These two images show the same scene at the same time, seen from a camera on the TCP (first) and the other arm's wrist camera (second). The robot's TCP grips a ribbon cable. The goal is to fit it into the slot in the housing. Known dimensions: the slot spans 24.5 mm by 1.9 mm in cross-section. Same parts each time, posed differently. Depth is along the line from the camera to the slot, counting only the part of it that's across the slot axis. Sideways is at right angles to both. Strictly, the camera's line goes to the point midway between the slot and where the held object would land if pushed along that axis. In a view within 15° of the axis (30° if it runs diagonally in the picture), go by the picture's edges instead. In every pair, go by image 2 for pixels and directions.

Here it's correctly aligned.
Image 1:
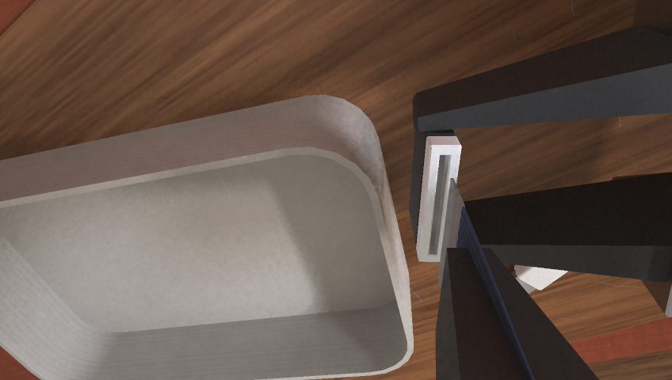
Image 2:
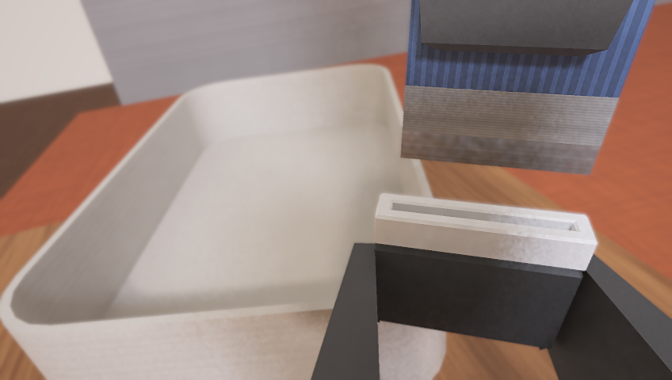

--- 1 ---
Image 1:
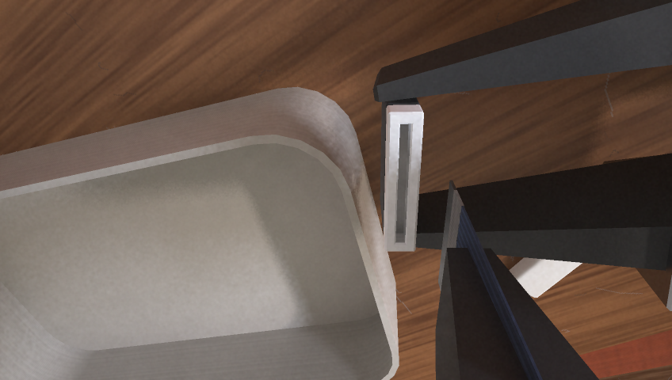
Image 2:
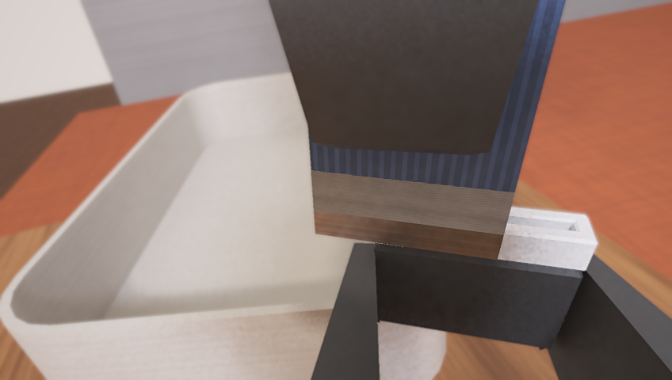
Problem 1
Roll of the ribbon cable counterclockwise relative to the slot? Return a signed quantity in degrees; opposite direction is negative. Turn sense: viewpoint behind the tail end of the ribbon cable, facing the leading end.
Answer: -1
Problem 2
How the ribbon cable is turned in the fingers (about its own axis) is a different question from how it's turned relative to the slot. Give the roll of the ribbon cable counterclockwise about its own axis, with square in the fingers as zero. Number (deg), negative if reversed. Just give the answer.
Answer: 0
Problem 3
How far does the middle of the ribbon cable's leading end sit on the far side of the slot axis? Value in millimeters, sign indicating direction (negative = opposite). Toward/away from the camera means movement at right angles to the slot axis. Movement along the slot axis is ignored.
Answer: -9.1
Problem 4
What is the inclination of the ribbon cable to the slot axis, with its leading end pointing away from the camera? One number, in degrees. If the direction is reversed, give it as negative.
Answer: 0
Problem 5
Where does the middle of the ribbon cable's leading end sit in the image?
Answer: [402, 245]
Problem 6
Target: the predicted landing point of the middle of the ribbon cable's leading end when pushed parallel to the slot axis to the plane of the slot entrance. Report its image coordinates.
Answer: [402, 245]
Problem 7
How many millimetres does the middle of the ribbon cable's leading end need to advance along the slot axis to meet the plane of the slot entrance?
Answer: 0.2 mm
